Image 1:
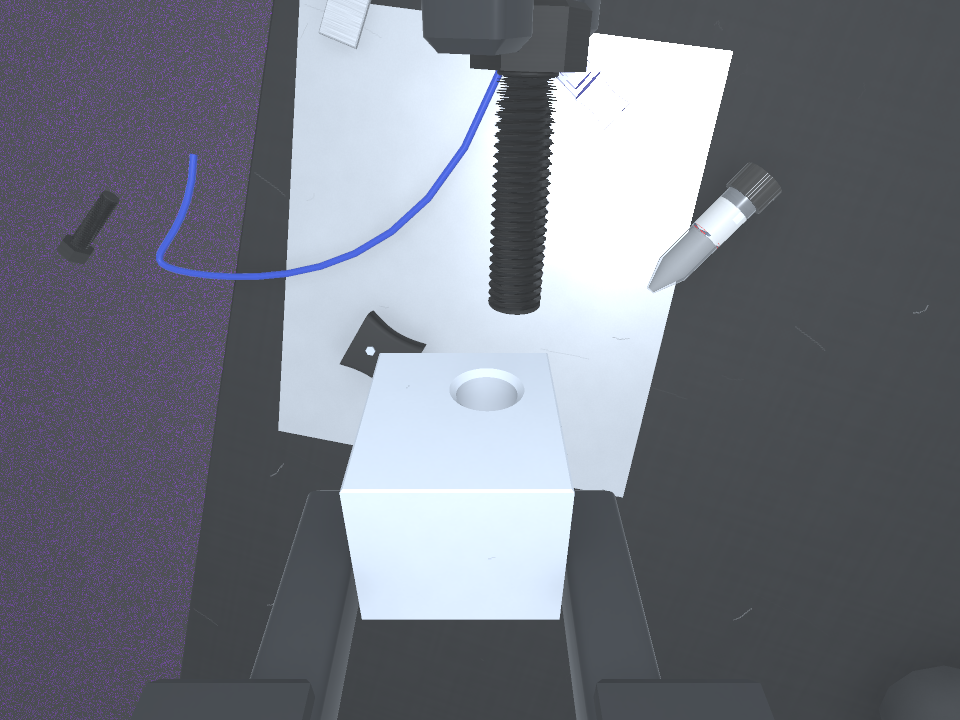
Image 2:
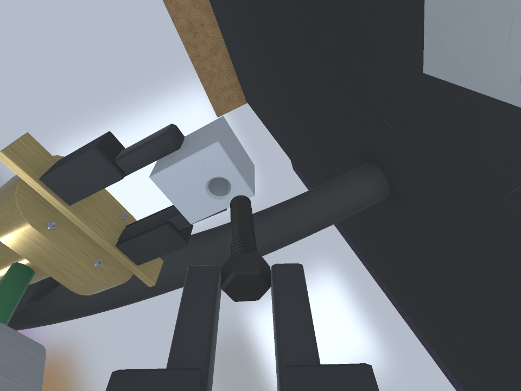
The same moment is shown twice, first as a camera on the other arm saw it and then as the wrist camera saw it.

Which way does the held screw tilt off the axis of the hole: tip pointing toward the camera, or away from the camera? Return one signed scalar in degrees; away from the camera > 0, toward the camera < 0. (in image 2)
1
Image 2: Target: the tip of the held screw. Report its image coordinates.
(240, 203)
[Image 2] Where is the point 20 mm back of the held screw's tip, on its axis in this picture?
(242, 232)
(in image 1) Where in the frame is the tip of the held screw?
(514, 305)
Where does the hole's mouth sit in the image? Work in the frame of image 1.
(486, 388)
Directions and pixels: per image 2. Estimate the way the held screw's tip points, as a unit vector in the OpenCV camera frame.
[-0.10, -0.57, 0.81]
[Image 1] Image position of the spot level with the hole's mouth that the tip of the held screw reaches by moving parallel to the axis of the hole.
(512, 361)
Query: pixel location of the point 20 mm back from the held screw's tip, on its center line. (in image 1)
(520, 196)
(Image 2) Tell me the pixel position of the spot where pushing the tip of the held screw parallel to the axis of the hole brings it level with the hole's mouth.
(241, 188)
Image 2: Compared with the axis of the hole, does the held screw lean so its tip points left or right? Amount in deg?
4 deg left
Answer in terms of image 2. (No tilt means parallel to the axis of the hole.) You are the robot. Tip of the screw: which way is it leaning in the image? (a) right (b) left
b
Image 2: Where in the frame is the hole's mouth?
(219, 188)
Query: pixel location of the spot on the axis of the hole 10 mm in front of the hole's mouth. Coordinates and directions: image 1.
(487, 341)
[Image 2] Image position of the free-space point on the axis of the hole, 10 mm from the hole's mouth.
(217, 200)
